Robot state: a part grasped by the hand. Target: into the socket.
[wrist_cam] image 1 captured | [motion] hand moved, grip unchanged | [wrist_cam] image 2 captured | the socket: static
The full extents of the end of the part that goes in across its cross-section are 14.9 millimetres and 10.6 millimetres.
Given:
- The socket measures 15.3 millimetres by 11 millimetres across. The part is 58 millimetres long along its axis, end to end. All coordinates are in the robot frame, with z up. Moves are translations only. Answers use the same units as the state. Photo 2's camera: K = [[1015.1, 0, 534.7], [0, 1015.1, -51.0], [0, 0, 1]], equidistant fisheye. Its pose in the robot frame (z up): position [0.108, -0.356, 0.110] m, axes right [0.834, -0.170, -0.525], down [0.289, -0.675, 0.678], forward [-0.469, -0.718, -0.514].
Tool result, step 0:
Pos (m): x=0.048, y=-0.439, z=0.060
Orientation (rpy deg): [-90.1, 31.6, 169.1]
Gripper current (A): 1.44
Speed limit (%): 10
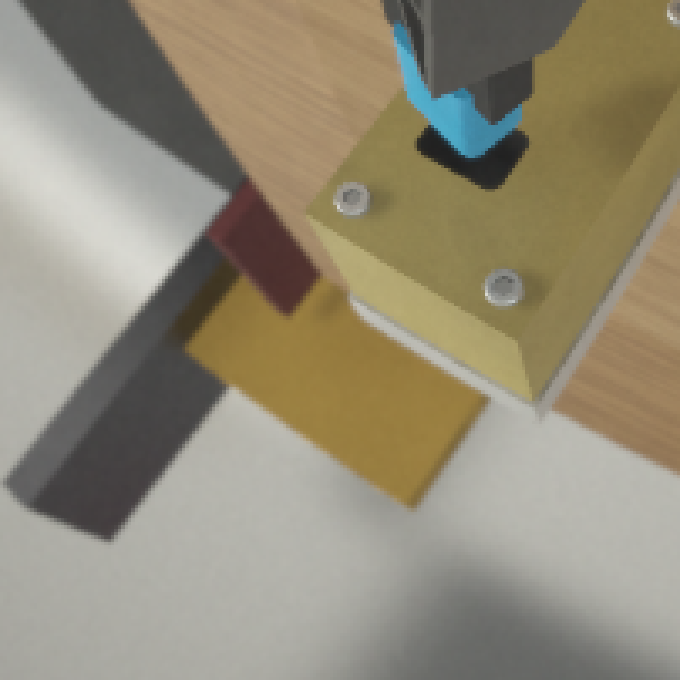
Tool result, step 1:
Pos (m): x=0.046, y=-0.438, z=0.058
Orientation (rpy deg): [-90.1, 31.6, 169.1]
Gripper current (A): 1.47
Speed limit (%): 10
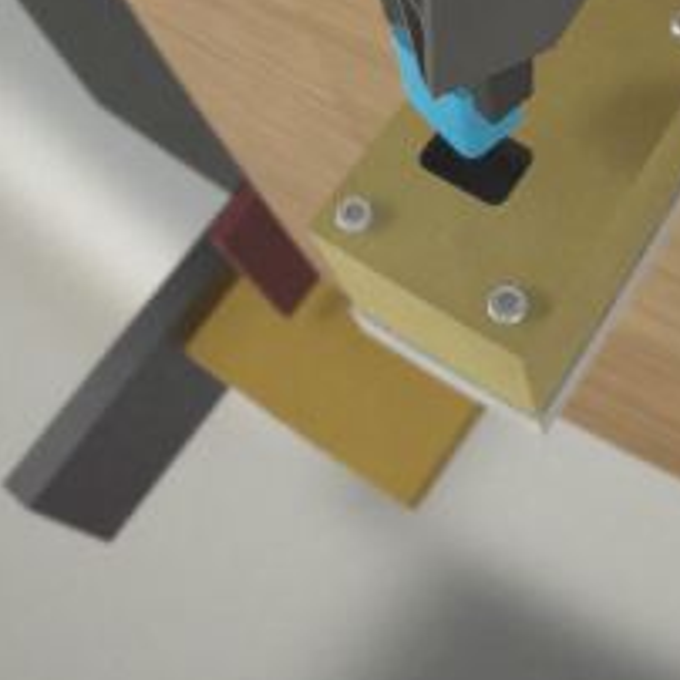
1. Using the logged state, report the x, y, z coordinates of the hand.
x=0.046, y=-0.438, z=0.058
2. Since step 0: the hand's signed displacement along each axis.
x=-0.002, y=0.001, z=-0.002
